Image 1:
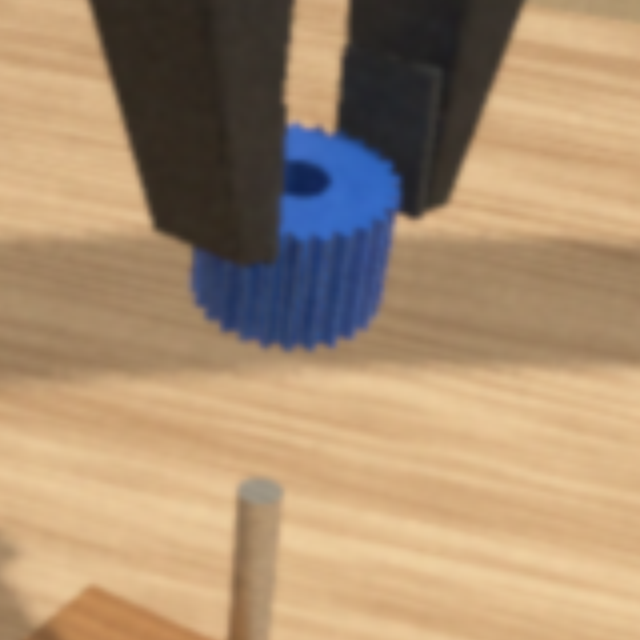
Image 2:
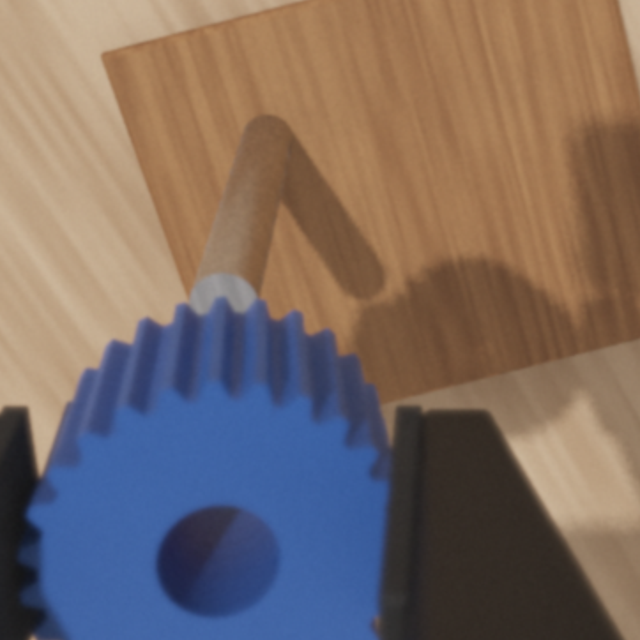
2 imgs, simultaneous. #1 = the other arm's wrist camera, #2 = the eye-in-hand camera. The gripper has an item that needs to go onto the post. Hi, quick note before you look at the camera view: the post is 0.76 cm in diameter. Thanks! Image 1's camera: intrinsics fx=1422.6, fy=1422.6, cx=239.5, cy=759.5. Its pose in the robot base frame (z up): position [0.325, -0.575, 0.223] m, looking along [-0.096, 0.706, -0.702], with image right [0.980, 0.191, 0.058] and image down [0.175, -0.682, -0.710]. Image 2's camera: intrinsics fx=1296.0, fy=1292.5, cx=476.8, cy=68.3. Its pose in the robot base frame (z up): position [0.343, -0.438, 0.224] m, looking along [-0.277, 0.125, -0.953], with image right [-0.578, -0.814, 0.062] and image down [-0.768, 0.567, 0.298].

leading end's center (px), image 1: (285, 290)
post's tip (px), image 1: (260, 490)
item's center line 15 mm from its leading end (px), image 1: (297, 192)
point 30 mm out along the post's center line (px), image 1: (274, 318)
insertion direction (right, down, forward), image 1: [-0.06, 0.71, 0.70]
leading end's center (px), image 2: (224, 450)
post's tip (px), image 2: (223, 304)
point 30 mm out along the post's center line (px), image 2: (181, 461)
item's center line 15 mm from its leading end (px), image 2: (219, 546)
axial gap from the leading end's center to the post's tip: 38.7 mm
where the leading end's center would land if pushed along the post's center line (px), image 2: (268, 248)
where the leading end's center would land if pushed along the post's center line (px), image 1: (265, 521)
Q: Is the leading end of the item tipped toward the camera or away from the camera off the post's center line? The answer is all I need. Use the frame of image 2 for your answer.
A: away
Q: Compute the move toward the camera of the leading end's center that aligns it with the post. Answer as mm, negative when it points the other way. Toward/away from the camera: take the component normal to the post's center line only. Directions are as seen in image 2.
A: -7.8
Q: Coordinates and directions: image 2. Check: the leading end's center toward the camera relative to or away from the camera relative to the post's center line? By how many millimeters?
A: toward, 7.8 mm
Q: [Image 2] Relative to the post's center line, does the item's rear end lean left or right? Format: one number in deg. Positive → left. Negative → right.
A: -4
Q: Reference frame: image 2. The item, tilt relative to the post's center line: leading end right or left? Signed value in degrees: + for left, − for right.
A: 4
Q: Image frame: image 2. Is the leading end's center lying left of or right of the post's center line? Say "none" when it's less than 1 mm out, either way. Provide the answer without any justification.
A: right
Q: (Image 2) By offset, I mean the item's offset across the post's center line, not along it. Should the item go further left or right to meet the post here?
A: left
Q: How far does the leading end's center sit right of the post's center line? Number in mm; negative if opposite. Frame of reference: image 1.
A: 1.3
